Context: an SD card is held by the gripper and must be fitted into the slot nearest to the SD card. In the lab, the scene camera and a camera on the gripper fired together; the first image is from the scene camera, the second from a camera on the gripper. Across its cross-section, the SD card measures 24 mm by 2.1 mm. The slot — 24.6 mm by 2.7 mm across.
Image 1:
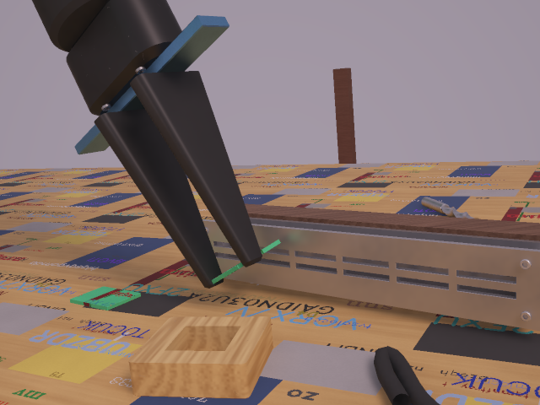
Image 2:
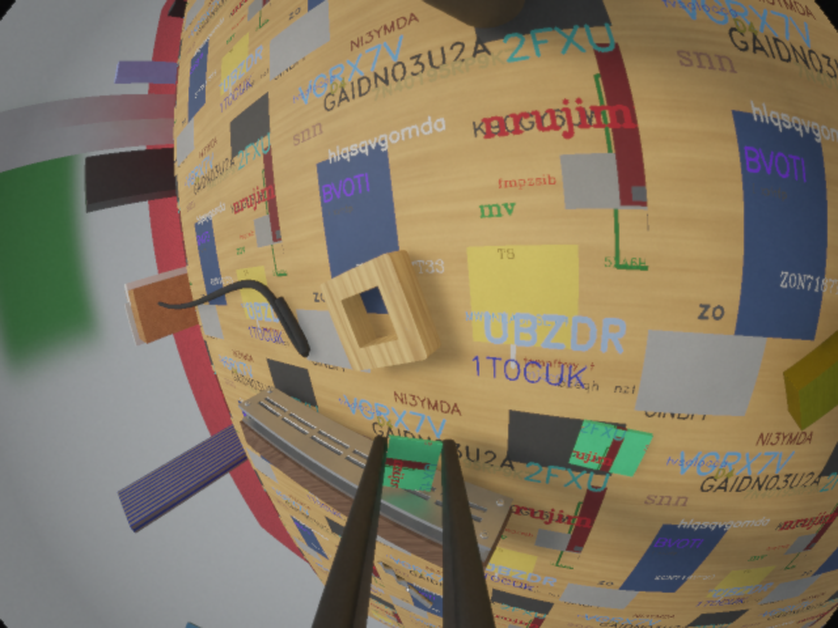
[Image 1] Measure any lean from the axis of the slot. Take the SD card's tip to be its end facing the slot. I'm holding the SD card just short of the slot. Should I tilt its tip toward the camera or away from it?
Away from the camera.

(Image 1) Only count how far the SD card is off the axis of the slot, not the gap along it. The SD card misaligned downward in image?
No

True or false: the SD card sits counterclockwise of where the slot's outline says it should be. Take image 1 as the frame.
True.

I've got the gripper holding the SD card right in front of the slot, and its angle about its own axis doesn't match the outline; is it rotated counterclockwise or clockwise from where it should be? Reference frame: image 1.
It's rotated 29° counterclockwise from where it should be.

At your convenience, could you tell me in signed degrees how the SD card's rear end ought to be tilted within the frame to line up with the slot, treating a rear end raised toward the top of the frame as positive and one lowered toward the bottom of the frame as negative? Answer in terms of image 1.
+7°

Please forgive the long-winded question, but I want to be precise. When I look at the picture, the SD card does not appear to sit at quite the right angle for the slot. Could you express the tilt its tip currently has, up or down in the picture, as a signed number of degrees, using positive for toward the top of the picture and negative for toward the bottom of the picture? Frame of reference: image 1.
+7°
